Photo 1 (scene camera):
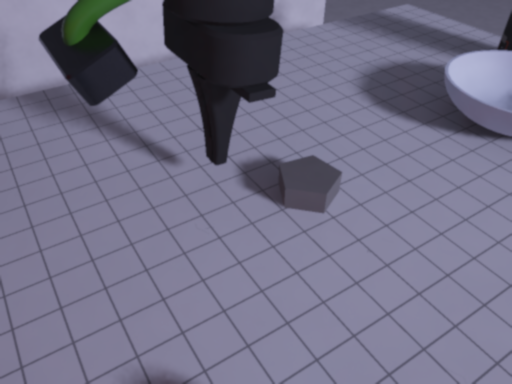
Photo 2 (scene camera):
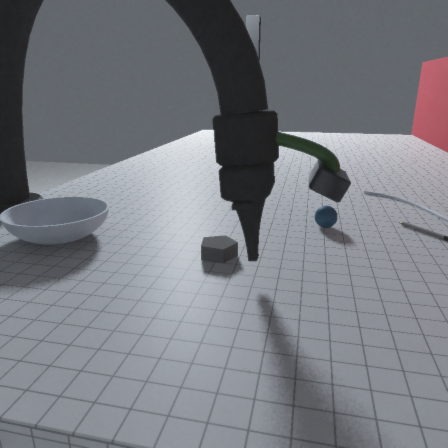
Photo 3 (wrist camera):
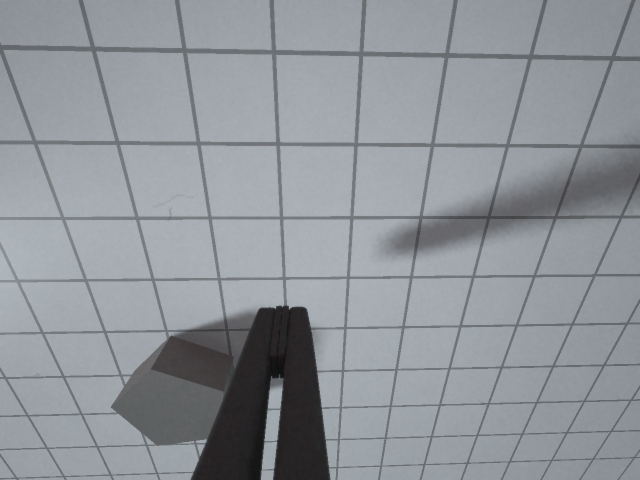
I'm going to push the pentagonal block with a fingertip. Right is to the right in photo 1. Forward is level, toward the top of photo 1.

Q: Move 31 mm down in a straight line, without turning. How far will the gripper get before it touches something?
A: About 22 mm
